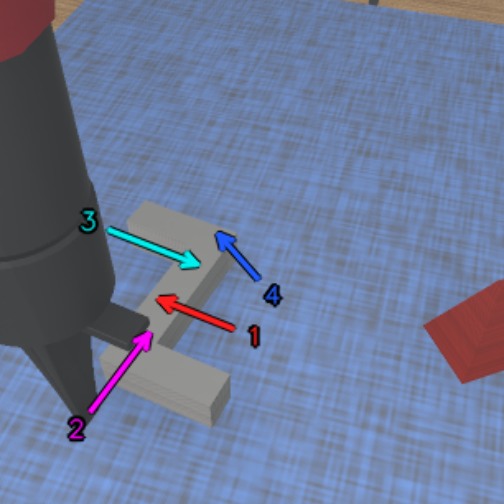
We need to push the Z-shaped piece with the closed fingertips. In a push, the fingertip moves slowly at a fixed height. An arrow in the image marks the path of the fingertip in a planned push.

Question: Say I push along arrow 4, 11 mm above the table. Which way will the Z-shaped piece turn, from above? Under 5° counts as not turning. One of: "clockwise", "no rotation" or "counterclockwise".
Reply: counterclockwise
